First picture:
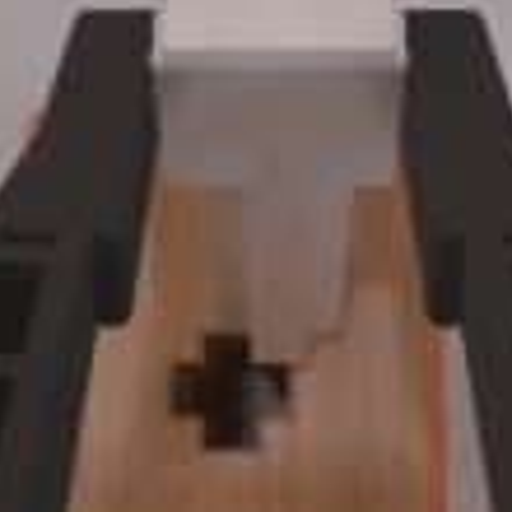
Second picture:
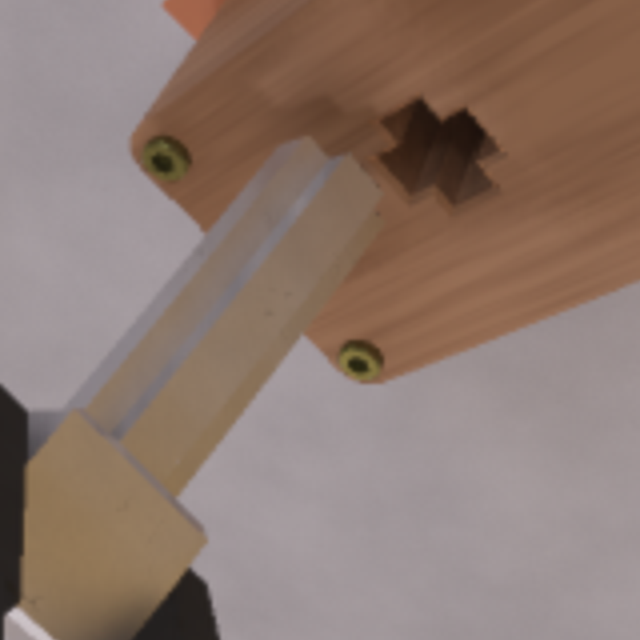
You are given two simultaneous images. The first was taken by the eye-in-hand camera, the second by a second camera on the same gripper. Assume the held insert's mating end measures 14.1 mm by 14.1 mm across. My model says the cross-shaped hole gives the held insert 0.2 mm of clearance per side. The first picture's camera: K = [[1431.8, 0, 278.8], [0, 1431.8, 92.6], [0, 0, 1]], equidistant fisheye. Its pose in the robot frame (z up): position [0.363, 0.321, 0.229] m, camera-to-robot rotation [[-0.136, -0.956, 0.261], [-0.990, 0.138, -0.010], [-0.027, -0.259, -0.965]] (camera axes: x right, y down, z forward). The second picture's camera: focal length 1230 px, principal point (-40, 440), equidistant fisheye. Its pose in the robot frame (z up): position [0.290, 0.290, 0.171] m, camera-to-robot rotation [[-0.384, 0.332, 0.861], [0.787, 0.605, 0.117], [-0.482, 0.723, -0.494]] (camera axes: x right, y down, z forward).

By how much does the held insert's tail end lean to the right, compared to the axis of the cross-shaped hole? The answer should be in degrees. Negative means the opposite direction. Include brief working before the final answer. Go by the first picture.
Tip at (279, 309)
50 mm back along its center line: (279, 61)
If it were straight, that would be at (263, 244)
The difference has a component of 14.7 px to the right
At about 11.6 px/mm, that's 14.7 / 11.6 = 1.3 mm
Its tail end leans asin(1.3 / 50) = 1° that way, so its tip points to the left
Answer: 1
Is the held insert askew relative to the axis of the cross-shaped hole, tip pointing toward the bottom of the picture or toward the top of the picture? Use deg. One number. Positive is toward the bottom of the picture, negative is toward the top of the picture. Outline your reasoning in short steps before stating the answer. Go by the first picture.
Tip at (279, 309)
50 mm back along its center line: (279, 61)
If it were straight, that would be at (263, 244)
The difference has a component of 189.6 px toward the top of the picture
At about 11.32 px/mm, that's 189.6 / 11.32 = 16.7 mm
Its tail end leans asin(16.7 / 50) = 20° that way, so its tip points toward the bottom of the picture
Answer: 20
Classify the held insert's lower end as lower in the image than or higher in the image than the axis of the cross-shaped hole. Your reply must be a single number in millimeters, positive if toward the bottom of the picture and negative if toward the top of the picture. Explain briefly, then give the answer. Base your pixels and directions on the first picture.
Tip at (279, 309), cross-shaped hole at (229, 389)
Gap along the axis ≈ 6.7 mm
Pushed straight in, it lands at (280, 316)
Its miss has a component of 73.7 px toward the top of the picture
Scale that way ≈ 8.09 px/mm
Offset = 73.7 / 8.09 = 9.1 mm
Answer: -9.1
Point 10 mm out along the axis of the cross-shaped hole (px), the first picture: (223, 384)
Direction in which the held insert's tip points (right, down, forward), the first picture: [0.00, 0.57, 0.82]
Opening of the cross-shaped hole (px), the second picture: (436, 157)
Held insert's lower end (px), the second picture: (333, 182)
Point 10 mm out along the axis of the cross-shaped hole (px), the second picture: (416, 207)
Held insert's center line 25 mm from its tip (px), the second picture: (213, 335)
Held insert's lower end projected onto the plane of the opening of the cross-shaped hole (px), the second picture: (348, 150)
